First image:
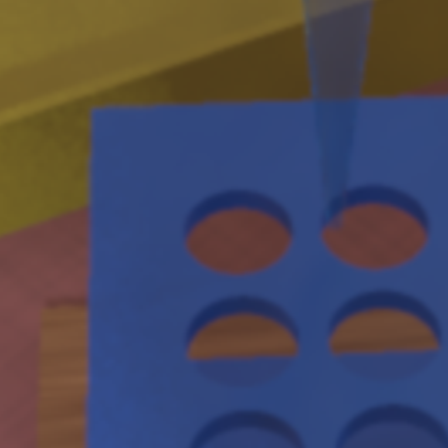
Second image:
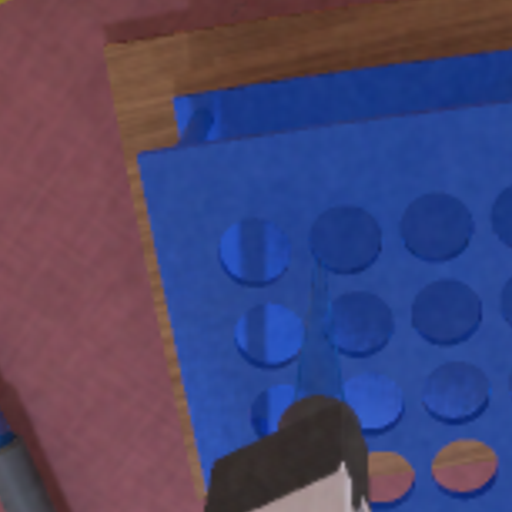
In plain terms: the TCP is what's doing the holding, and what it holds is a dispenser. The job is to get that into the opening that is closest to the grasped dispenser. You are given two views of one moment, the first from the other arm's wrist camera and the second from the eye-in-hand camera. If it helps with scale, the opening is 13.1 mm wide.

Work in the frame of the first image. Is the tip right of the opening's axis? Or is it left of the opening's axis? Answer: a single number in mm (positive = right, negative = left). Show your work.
Tip at (334, 223), opening at (374, 226)
Gap along the axis ≈ 3.5 mm
Pushed straight in, it lands at (334, 243)
Its miss has a component of 40.2 px left
Scale that way ≈ 8.4 px/mm
Offset = 40.2 / 8.4 = 4.8 mm
Answer: -4.8
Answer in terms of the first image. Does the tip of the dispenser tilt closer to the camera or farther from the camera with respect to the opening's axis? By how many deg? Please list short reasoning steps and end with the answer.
Tip at (334, 223)
30 mm back along its center line: (336, 59)
If it were straight, that would be at (337, 29)
The difference has a component of 28.3 px closer to the camera
At about 6.96 px/mm, that's 28.3 / 6.96 = 4.1 mm
Its back end leans asin(4.1 / 30) = 8° that way, so its tip points farther from the camera
Answer: farther, 8°
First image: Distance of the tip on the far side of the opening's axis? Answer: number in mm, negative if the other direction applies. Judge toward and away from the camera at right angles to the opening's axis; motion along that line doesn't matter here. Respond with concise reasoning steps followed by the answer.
The first image: tip at (334, 223), opening at (374, 226)
The second image: tip at (319, 262), opening at (345, 240)
Let g be the gap along the axis, d the offset away from the first image's camera, and s the offset to the right in the first image
s ≈ -4.8 mm
In the first image it looks 0.2 mm out along the axis: 0.66 g + 0.75 d + 0.01 s = 0.2
In the second image it looks 3.8 mm out along the axis: 0.3 g - 0.95 d - 0.03 s = 3.8
Solving: g = 3.5 mm, d = -2.7 mm
Answer: -2.7
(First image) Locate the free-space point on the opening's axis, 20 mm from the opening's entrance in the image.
(379, 105)
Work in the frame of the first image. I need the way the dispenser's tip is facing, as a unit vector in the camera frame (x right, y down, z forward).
[0.00, 0.39, 0.92]
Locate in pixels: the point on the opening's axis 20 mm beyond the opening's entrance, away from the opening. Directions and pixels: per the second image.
(346, 277)
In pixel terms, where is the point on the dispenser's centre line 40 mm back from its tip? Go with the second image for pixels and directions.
(319, 381)
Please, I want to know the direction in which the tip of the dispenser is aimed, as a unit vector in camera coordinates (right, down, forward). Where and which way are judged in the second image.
[-0.04, -0.55, 0.84]
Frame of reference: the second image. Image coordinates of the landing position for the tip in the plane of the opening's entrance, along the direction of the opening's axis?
(319, 256)
